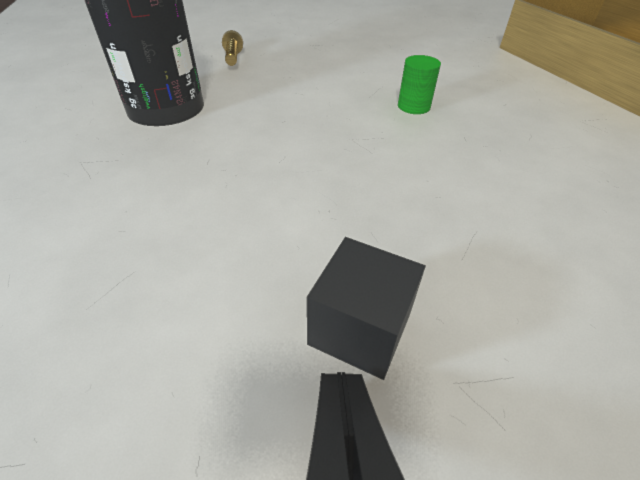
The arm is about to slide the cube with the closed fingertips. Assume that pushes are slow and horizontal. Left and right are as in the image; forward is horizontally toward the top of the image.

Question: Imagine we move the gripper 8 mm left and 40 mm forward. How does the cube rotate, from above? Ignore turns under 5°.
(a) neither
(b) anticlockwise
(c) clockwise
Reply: c
